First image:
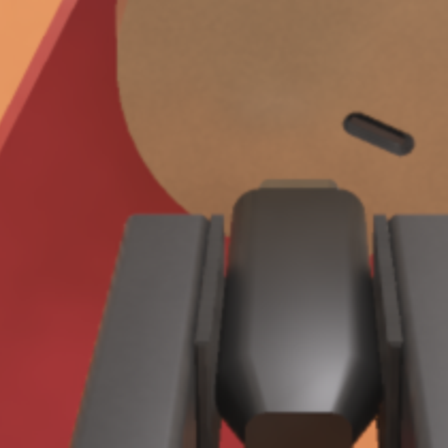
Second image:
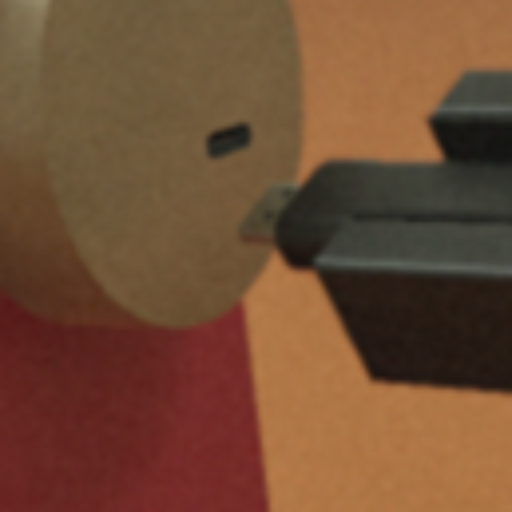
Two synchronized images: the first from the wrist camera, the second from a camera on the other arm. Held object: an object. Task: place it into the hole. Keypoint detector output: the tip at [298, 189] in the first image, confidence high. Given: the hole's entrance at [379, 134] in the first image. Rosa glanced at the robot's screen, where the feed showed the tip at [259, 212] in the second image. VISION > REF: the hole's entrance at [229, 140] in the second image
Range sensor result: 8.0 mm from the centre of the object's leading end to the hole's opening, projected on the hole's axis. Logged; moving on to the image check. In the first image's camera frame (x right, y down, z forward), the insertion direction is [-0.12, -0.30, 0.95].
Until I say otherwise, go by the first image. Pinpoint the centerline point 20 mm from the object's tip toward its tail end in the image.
[298, 280]
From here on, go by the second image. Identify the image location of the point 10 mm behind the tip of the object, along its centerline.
[332, 215]
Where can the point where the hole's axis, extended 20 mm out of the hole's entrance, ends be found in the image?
[388, 136]
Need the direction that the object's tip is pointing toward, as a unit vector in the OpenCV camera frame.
[-0.74, -0.13, 0.66]
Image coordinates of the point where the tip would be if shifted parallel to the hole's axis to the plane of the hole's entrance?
[196, 213]
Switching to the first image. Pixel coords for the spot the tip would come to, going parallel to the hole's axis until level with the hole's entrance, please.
[289, 155]
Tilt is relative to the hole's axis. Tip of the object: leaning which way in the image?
Right
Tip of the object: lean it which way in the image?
Left
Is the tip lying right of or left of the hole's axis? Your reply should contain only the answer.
Left
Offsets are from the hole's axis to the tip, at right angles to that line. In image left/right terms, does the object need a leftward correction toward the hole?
No
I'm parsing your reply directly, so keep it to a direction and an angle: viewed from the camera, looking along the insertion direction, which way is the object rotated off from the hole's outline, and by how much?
counterclockwise 28°
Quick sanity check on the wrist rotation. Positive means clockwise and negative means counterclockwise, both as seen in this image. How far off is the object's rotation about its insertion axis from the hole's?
-28°
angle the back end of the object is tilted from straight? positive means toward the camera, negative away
+5°
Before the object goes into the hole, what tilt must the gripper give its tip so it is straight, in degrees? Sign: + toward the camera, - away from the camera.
+5°
